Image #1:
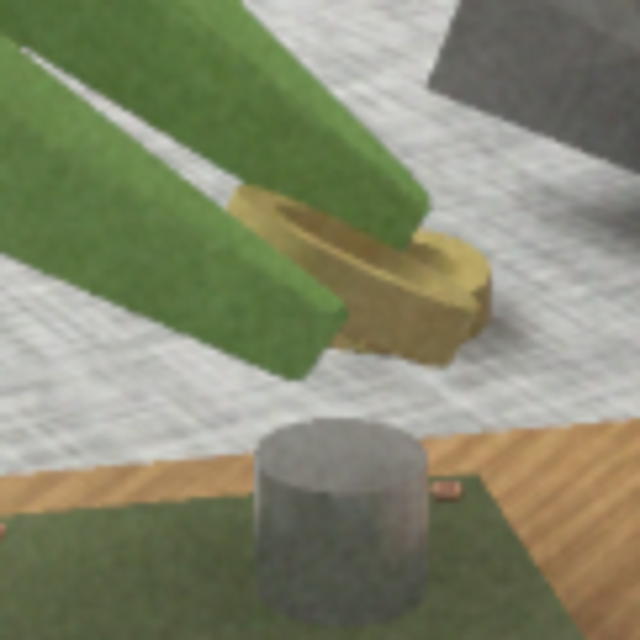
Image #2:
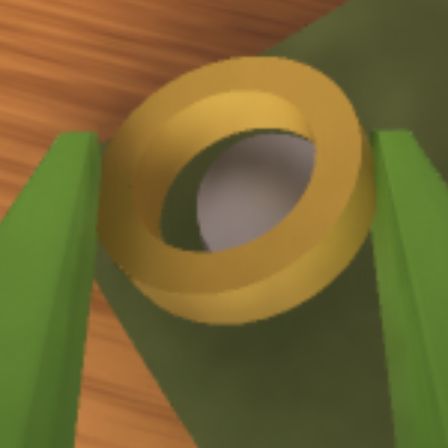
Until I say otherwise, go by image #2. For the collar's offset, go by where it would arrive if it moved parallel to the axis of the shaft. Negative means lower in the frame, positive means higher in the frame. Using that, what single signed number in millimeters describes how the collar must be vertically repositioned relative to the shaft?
+2.8 mm

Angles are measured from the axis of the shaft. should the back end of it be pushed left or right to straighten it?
right

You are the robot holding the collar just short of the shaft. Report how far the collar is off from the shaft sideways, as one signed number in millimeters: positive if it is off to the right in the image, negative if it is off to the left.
-3.9 mm

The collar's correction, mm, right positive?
3.9 mm

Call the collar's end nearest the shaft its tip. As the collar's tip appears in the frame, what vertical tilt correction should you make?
Tip tilted up

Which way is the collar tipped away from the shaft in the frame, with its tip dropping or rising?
dropping

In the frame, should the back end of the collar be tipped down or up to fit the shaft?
down
